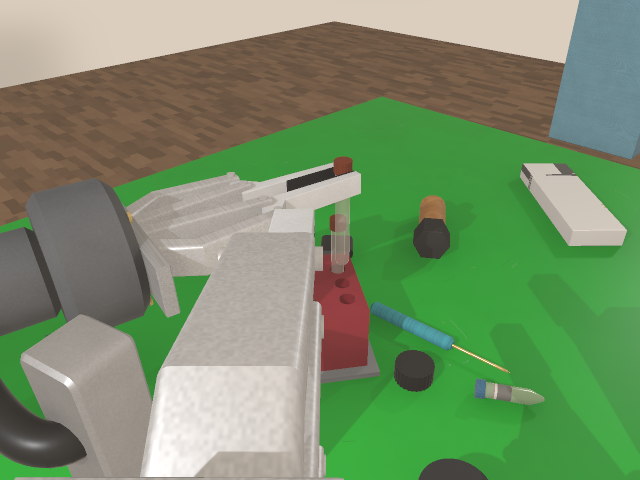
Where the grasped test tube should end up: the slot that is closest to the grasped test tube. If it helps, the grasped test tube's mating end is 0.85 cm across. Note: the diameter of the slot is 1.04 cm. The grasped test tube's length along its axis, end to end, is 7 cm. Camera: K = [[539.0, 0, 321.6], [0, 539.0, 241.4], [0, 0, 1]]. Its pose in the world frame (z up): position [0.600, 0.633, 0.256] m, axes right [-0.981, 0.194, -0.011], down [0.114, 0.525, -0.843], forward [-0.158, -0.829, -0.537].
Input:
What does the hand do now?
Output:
It's lined up and straight, so guide it straight in.
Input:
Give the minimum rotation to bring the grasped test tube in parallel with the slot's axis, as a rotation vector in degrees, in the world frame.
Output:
[0, 0, 0]
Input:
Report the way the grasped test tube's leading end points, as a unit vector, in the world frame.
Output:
[0.00, 0.00, -1.00]
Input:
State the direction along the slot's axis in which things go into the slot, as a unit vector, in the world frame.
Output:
[0.00, 0.00, -1.00]
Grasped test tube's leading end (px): (342, 263)
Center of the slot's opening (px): (342, 283)
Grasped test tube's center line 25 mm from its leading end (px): (342, 229)
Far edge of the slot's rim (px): (342, 278)
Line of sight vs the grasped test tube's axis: 55 degrees
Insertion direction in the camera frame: [0.01, 0.84, 0.54]
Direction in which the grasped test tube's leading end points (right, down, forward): [0.01, 0.84, 0.53]
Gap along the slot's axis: 15.0 mm
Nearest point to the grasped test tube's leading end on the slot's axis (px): (342, 264)
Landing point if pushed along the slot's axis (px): (342, 283)
